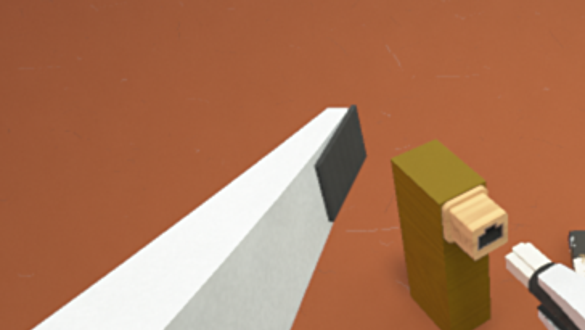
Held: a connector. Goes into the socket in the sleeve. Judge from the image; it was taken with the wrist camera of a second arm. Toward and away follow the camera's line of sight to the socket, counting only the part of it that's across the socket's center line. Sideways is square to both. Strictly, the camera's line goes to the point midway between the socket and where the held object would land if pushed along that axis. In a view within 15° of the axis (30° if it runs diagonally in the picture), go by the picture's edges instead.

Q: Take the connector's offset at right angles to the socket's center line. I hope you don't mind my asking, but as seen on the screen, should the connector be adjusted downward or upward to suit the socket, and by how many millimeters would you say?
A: Downward, 1.7 mm
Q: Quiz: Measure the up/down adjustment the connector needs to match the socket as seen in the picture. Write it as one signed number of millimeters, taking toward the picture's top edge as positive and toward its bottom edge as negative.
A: -1.7 mm
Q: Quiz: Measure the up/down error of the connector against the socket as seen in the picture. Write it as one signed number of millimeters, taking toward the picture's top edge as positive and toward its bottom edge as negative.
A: +1.7 mm
